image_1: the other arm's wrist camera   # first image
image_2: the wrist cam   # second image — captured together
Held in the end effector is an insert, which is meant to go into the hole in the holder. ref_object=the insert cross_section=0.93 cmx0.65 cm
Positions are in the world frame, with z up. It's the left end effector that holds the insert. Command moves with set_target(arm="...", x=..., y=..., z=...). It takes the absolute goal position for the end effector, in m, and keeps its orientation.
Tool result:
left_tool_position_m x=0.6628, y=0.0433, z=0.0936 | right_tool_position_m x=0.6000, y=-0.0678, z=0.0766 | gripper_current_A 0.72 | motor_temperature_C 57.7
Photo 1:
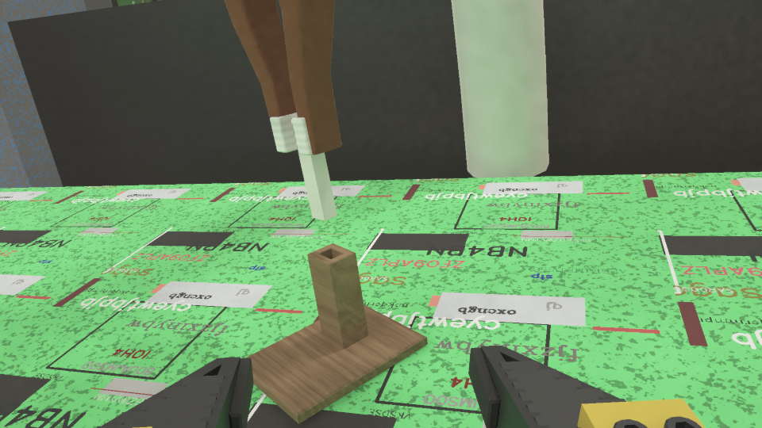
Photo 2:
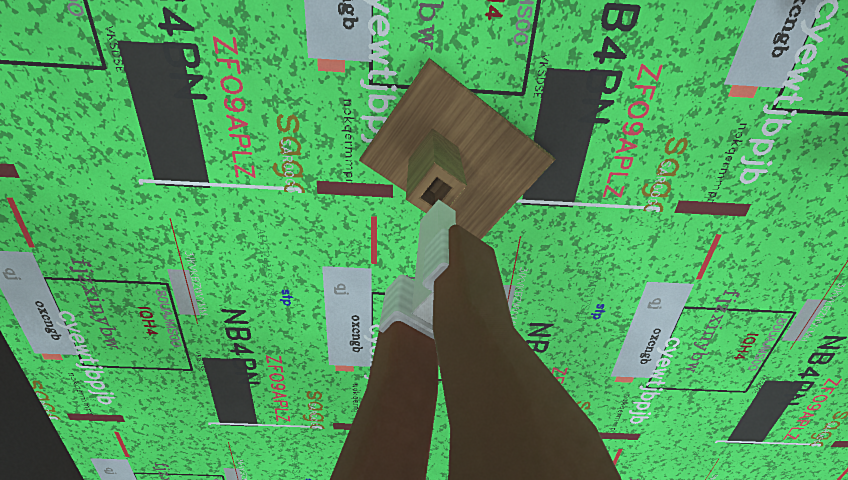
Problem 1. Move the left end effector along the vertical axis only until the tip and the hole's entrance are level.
set_target(arm="left", x=0.6628, y=0.0433, z=0.0769)
